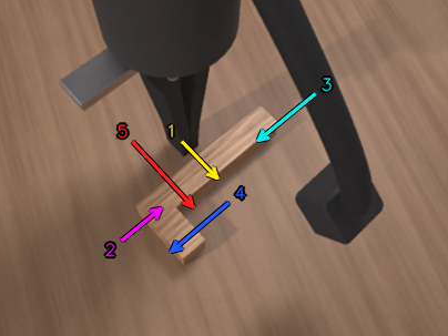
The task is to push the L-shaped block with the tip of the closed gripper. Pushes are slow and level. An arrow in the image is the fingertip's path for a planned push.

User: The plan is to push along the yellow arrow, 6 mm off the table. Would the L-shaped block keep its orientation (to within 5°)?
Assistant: No.
